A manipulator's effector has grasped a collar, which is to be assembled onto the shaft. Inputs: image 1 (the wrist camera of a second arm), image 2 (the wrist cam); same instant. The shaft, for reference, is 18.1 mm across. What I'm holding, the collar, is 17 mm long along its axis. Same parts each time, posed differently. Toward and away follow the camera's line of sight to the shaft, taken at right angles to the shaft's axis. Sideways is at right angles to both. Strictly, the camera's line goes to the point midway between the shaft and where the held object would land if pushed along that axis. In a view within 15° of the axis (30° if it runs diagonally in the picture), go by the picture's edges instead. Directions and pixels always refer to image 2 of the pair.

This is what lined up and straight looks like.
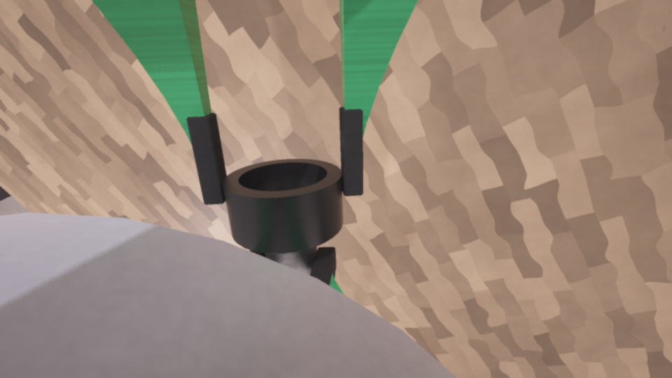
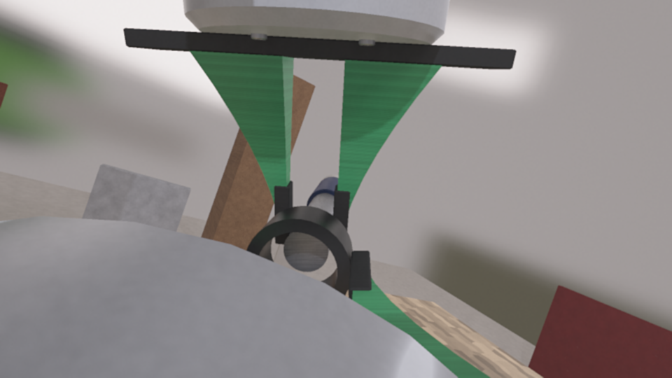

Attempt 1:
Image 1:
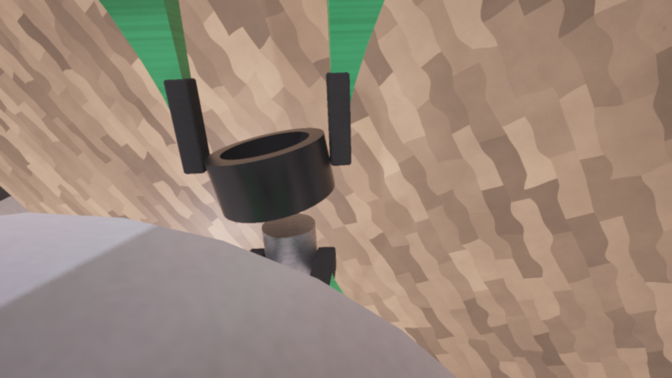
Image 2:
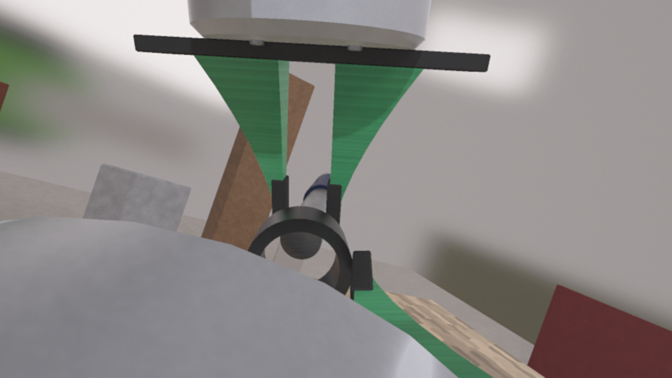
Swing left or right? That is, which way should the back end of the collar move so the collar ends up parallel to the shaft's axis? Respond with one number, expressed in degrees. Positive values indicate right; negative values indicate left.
-8
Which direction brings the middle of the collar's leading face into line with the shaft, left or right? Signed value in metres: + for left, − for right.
+0.0022
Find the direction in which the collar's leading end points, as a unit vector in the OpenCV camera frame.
[-0.08, -0.19, 0.98]

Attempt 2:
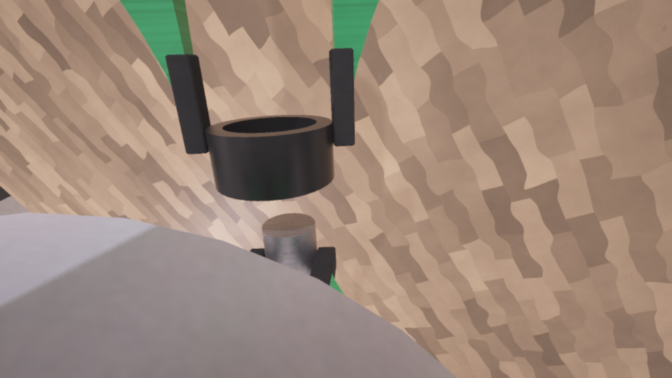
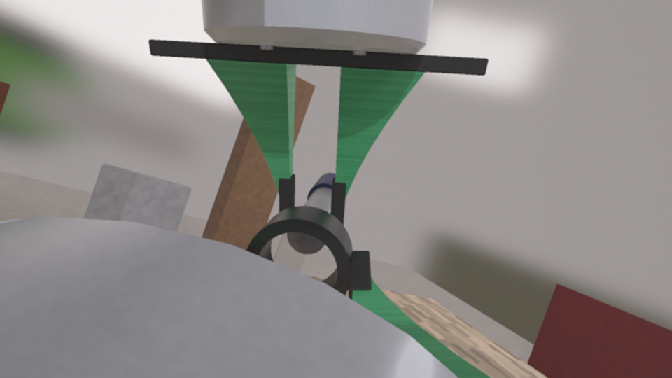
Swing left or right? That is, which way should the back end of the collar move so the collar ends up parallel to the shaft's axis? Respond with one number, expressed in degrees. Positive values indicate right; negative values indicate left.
0
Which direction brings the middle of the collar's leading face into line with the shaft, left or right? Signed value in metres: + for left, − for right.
+0.0024
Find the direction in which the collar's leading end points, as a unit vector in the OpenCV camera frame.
[0.08, -0.20, 0.98]

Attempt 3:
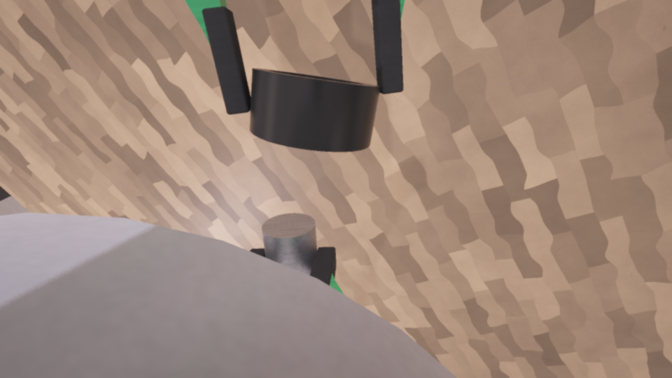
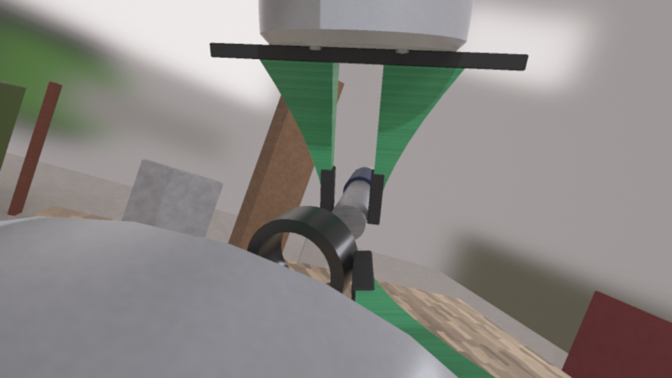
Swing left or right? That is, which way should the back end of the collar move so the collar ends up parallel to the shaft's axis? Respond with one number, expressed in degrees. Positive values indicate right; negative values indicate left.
+9
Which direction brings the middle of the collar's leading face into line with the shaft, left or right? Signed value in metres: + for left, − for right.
-0.0074
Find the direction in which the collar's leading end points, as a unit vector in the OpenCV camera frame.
[0.33, -0.21, 0.92]

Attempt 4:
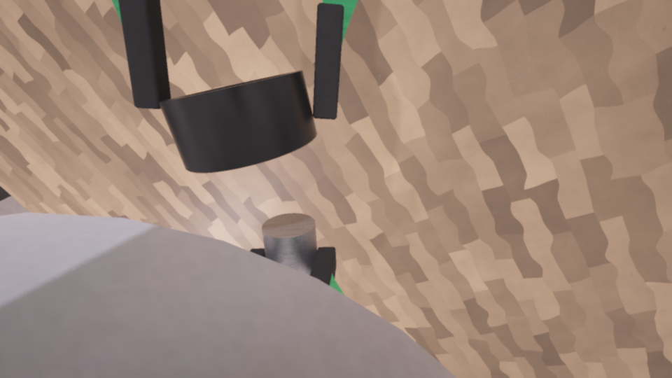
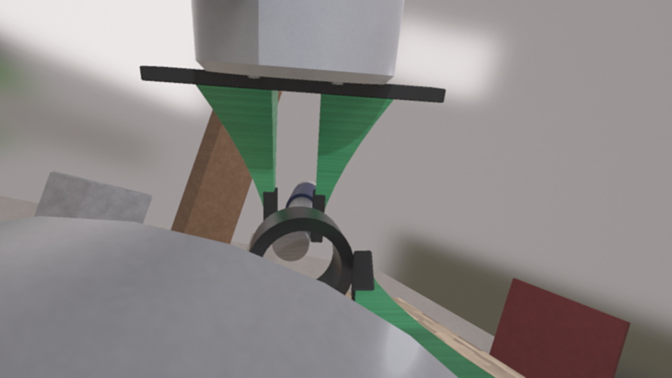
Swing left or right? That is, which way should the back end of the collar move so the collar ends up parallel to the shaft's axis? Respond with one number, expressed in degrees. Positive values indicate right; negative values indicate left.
-9
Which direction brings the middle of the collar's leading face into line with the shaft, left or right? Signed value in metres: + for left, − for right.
+0.0041
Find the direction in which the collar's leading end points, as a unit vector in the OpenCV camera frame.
[-0.18, -0.17, 0.97]

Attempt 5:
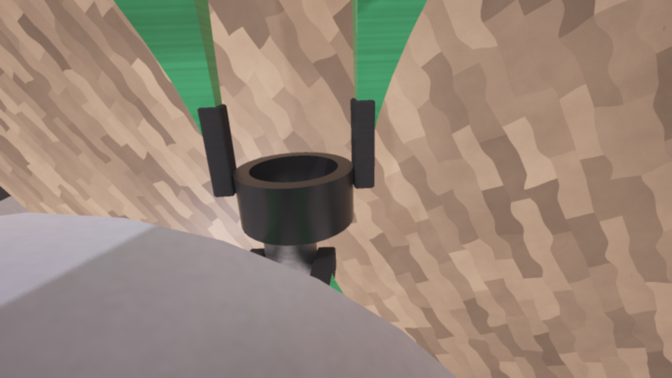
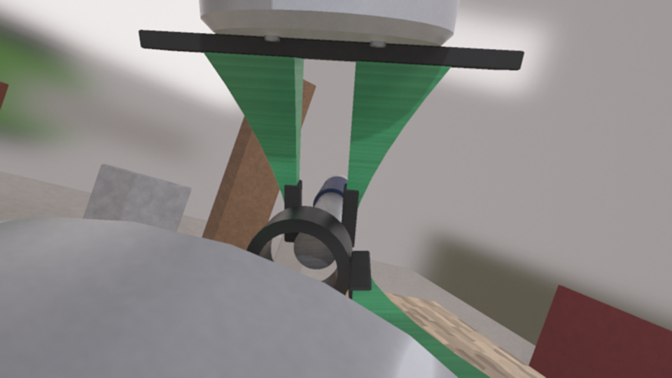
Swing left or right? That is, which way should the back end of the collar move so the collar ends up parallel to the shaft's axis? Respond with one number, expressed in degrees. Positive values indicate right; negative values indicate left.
0
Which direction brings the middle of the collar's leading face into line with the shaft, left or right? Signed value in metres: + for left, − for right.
-0.0033
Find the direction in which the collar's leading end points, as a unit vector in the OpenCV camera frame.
[0.08, -0.20, 0.98]
